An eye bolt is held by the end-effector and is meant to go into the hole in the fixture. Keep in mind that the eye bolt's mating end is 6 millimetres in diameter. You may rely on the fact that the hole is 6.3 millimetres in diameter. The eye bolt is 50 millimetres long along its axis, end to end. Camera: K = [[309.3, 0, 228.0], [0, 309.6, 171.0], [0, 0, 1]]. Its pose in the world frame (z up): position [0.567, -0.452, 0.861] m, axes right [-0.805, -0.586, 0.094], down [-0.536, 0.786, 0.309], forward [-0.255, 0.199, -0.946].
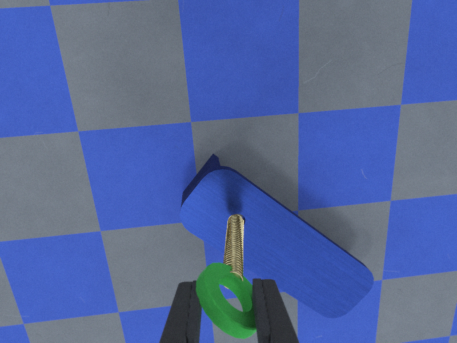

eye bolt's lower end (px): (235, 221)
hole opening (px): (237, 221)
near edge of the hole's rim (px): (235, 214)
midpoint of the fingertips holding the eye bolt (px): (227, 288)
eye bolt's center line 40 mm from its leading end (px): (231, 295)
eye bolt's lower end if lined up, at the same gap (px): (239, 228)
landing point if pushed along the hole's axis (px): (233, 214)
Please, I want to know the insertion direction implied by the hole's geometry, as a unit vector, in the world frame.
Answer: [0.00, 0.00, -1.00]
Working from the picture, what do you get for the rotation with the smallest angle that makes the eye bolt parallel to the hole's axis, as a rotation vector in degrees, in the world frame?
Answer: [5, -7, 0]
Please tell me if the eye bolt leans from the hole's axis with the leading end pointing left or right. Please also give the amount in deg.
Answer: right, 7.9 degrees
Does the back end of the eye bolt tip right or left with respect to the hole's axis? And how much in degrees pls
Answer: left, 7.9 degrees
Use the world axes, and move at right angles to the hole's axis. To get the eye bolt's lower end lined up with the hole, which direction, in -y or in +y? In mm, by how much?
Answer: +y, 1.6 mm
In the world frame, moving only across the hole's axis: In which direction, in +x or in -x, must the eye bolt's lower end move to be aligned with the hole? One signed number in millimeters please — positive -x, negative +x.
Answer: 3.0
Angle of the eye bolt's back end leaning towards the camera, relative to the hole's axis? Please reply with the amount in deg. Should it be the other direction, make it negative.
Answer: 2.0
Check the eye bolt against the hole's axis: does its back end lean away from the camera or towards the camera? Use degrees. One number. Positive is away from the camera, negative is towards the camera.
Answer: -2.0
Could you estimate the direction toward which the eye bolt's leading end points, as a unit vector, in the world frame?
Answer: [-0.12, -0.08, -0.99]
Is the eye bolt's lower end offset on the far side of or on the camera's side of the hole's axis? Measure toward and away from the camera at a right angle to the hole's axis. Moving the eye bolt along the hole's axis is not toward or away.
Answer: camera's side
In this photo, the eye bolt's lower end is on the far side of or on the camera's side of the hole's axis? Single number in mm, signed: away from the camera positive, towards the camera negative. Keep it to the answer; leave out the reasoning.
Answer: -3.3
